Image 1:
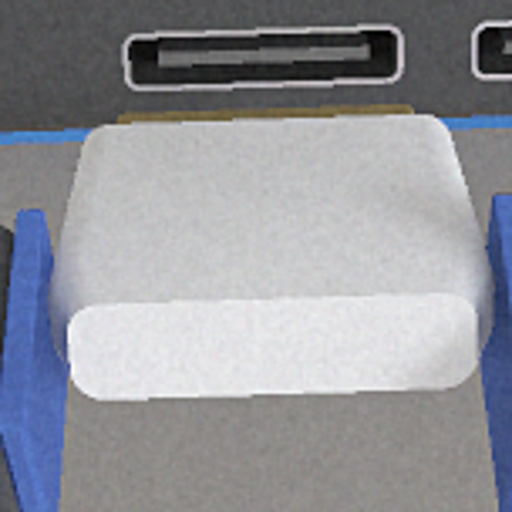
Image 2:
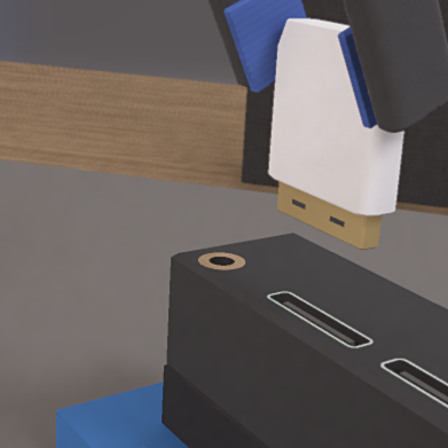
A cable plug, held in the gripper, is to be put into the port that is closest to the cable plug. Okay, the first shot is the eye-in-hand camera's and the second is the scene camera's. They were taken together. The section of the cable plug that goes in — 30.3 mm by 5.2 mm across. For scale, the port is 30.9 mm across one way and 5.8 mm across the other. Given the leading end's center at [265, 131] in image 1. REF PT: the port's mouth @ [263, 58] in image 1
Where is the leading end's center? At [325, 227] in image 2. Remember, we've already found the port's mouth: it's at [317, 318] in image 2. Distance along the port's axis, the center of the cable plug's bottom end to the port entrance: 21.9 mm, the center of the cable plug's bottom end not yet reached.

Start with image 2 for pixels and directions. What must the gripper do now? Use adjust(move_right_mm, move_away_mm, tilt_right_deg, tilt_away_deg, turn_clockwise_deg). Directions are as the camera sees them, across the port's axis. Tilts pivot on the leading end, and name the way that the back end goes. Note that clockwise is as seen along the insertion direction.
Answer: adjust(0.1, 0.1, 0, 0, 0)
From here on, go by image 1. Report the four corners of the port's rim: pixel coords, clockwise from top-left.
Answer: [127, 38], [398, 29], [398, 77], [130, 86]
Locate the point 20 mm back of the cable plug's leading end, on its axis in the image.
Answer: [268, 214]
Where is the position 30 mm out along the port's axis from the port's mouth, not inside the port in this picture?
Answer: [267, 162]
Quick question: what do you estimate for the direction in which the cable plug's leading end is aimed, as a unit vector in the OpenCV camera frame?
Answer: [-0.01, -0.39, 0.92]
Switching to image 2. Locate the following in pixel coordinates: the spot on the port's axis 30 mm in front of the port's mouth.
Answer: [328, 192]
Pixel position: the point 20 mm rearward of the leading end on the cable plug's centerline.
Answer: [333, 139]
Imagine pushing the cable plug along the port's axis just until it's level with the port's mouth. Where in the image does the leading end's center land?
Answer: [317, 318]
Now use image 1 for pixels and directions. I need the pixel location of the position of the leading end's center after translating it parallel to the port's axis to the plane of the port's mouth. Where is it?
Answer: [263, 59]
